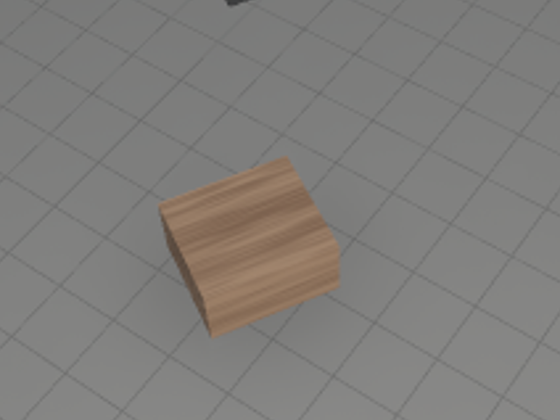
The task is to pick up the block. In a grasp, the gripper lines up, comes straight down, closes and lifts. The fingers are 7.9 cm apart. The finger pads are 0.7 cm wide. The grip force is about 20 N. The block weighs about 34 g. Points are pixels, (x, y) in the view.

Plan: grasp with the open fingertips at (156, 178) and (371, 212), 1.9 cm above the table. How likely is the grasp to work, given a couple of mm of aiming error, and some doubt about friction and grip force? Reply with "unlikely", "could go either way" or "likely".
unlikely
